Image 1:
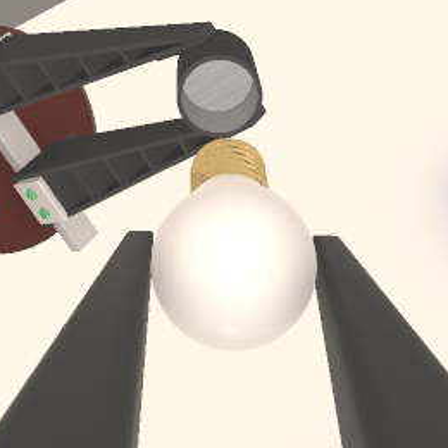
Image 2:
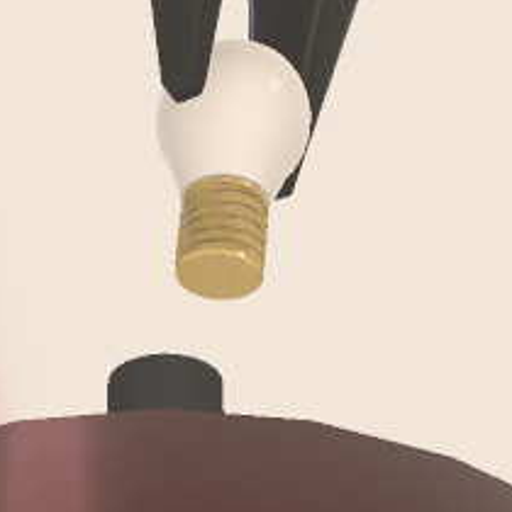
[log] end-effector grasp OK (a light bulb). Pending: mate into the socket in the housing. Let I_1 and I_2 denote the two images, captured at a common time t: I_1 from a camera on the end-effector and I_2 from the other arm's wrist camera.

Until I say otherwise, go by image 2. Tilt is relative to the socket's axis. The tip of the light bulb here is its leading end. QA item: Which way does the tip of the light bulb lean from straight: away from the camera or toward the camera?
The tip leans 4° away from the camera.

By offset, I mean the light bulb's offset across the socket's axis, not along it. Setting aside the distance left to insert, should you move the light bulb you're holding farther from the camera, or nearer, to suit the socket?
Farther

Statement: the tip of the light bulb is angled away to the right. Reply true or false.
false

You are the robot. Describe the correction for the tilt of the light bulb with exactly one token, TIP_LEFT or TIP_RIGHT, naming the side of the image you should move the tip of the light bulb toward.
TIP_RIGHT

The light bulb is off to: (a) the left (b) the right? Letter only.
b
